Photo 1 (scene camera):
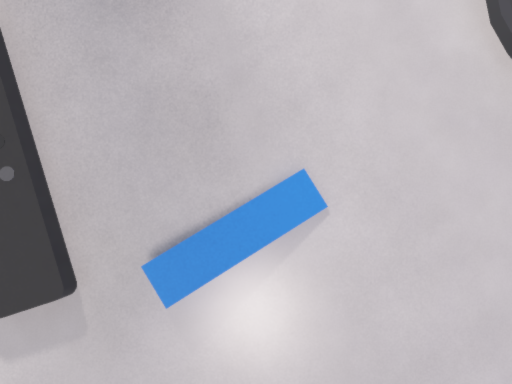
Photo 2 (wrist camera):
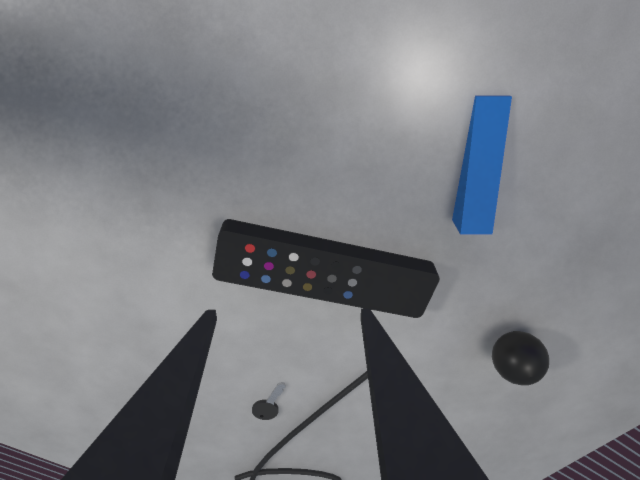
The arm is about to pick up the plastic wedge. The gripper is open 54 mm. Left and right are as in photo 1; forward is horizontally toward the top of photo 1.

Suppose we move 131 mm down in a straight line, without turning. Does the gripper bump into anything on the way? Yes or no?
No
